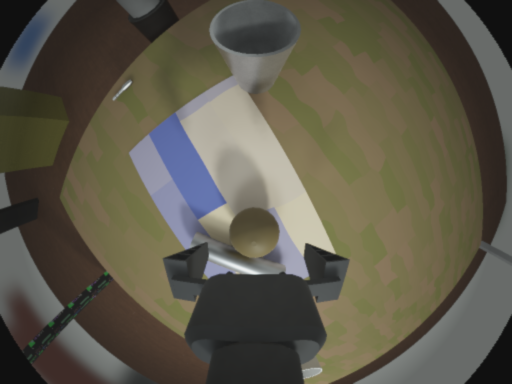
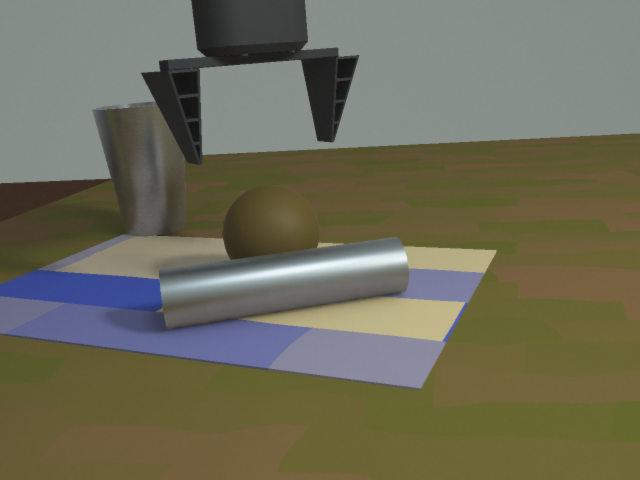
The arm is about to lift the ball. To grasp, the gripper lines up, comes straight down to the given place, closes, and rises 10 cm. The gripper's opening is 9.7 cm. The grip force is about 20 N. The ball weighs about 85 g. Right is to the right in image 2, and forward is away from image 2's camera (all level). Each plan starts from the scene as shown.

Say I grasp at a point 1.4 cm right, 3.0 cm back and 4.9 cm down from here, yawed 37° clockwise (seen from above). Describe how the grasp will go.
It slips out as the fingers close.

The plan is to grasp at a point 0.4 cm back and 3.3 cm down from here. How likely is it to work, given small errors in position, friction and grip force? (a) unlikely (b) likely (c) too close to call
a

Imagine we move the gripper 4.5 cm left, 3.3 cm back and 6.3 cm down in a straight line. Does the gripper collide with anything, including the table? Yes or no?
Yes

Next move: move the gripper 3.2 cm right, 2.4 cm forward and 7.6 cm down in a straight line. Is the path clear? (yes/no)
no

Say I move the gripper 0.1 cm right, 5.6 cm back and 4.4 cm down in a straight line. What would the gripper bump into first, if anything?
Nothing
